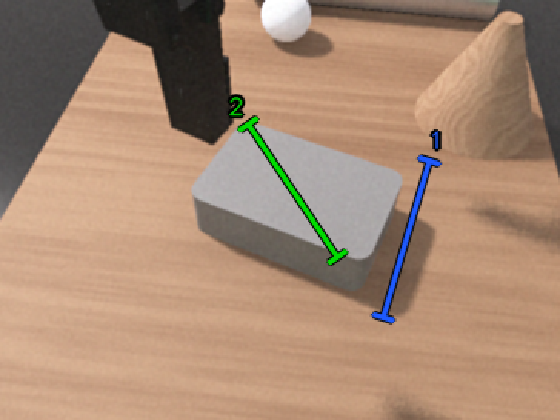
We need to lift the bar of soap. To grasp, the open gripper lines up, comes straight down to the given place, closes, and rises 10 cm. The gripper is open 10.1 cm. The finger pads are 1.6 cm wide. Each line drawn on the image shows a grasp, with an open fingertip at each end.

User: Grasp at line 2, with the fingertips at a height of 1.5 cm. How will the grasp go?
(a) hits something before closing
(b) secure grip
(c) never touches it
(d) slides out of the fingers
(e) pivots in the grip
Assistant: a
